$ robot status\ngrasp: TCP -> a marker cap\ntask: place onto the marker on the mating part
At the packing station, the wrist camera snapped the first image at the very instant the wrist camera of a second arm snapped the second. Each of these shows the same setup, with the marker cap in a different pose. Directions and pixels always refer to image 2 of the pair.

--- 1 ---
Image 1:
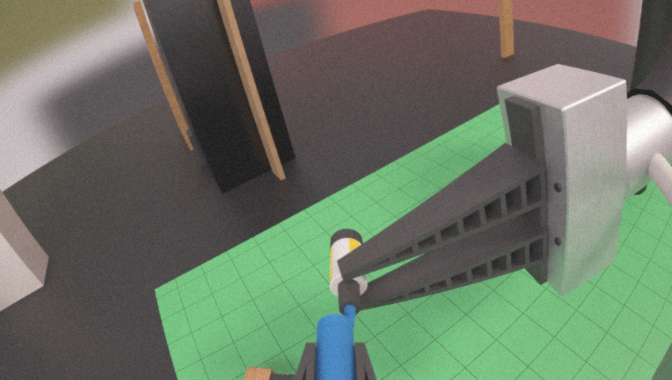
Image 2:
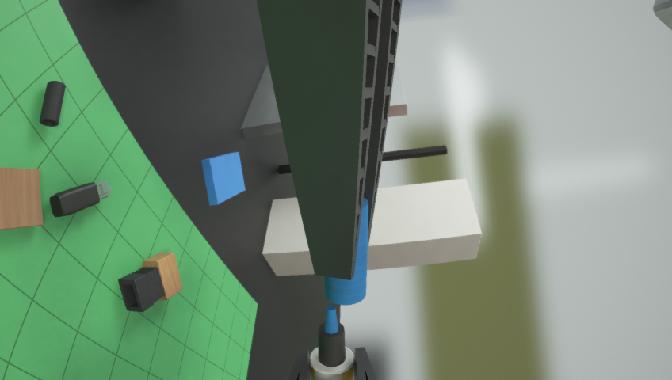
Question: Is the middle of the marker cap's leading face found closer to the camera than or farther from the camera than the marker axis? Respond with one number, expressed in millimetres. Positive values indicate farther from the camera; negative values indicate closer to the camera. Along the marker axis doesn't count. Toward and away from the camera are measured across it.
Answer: +5
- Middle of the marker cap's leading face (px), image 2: [345, 293]
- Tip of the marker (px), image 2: [330, 307]
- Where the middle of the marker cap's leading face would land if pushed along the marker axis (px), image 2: [345, 299]
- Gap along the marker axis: 3 mm

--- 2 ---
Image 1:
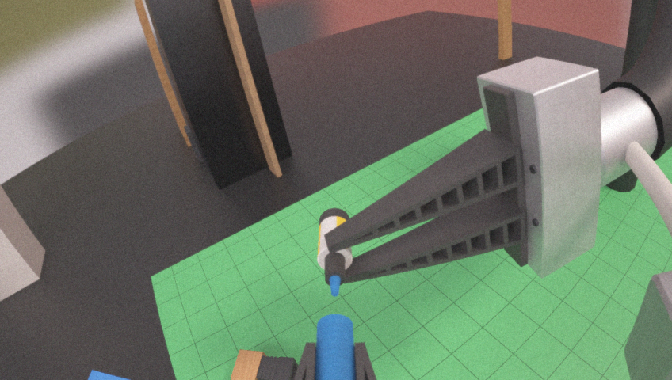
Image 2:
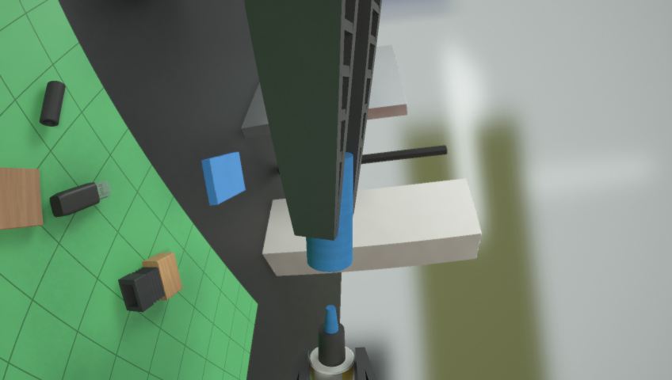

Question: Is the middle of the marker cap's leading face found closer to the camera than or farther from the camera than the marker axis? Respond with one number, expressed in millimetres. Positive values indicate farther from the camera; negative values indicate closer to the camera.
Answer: 0
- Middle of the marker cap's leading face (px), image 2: [329, 261]
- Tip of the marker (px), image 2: [330, 307]
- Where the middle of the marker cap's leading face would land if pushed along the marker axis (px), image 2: [330, 307]
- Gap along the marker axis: 19 mm
